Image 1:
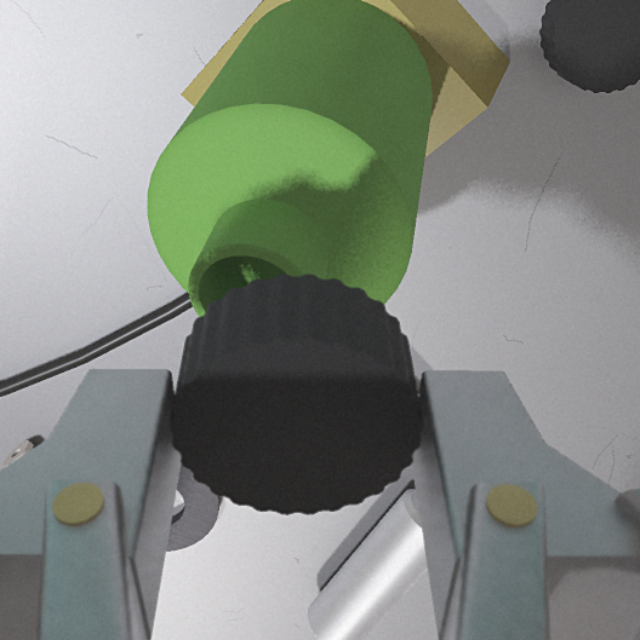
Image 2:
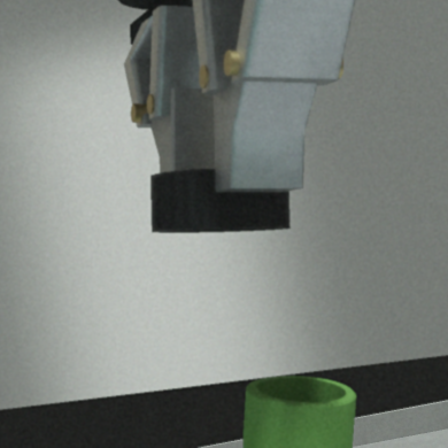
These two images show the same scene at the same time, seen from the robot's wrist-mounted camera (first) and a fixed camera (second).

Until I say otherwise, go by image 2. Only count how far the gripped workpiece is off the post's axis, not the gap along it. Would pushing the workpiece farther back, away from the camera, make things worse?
Yes
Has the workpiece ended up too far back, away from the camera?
Yes
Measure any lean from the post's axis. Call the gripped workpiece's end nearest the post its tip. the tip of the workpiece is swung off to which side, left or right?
right
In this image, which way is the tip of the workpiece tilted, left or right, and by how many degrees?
Right, 5 degrees
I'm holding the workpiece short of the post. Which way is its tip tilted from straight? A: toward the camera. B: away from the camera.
A
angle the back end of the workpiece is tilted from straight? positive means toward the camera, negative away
-9°
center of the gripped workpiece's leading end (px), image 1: (297, 367)
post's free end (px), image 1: (250, 300)
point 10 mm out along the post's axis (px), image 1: (235, 337)
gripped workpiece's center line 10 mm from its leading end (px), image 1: (296, 424)
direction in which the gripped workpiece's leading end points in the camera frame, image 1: [0.00, -0.62, 0.79]
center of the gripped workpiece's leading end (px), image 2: (221, 230)
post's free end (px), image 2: (301, 389)
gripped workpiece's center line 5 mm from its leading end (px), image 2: (220, 206)
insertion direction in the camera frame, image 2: [-0.06, 0.99, 0.09]
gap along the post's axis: 3.1 cm
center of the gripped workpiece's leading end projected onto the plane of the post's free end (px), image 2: (212, 373)
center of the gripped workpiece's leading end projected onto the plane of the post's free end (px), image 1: (334, 238)
